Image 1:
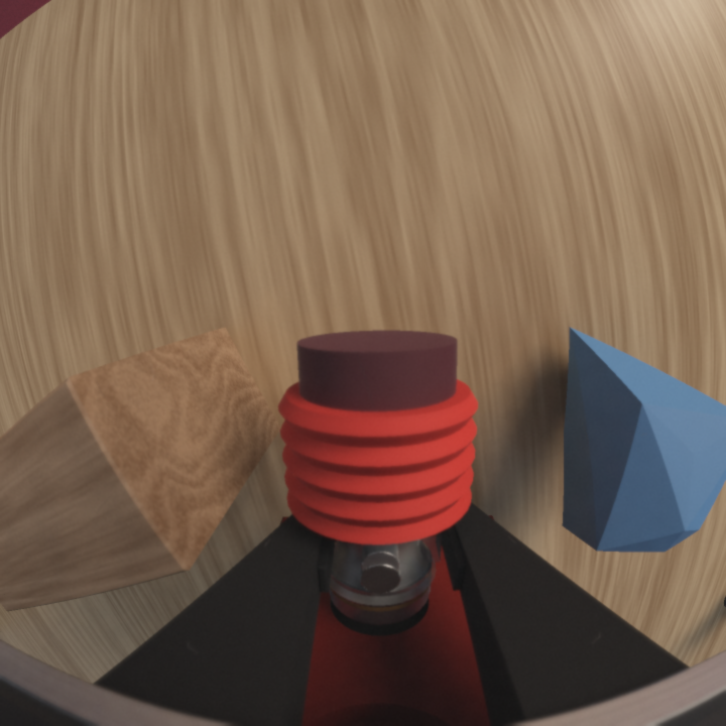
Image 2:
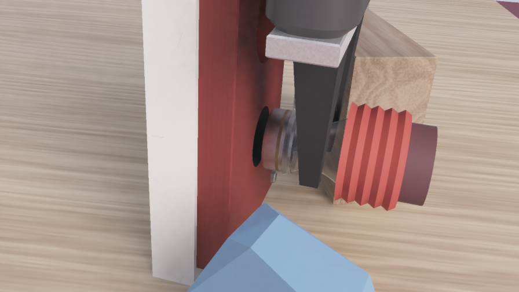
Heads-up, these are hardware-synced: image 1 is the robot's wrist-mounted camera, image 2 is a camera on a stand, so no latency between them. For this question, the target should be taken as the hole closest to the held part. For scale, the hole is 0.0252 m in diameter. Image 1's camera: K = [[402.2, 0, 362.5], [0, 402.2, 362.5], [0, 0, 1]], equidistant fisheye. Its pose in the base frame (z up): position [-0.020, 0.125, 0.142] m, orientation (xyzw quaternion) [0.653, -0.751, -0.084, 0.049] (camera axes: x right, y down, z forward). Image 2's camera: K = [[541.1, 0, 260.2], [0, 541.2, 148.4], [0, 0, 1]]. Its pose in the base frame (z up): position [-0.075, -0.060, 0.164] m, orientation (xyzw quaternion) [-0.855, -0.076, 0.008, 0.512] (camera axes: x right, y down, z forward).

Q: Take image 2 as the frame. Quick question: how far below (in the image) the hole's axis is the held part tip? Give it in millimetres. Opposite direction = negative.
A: -0.1
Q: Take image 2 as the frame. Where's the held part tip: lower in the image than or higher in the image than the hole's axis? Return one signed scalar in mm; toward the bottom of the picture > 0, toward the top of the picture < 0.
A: -0.1
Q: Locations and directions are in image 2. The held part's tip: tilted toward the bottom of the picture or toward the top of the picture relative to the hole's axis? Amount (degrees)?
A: 0°
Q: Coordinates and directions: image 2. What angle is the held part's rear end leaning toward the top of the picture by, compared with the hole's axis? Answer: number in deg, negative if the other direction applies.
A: 0
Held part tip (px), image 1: (379, 591)
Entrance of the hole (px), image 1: (379, 600)
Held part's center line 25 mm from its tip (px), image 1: (379, 510)
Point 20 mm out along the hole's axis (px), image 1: (380, 540)
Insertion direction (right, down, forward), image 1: [0.01, 0.98, 0.19]
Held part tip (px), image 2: (269, 137)
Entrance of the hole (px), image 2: (261, 136)
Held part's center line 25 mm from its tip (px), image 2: (330, 148)
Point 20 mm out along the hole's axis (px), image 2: (309, 145)
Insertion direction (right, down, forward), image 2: [-0.96, -0.18, 0.20]
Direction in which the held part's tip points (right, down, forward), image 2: [-0.96, -0.18, 0.20]
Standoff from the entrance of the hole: 3.3 mm
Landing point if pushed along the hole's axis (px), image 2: (261, 136)
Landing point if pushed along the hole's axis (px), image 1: (379, 600)
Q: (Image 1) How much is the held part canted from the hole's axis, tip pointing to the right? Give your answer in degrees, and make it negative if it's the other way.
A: 1
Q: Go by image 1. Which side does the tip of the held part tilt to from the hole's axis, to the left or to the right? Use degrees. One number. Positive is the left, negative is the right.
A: -1
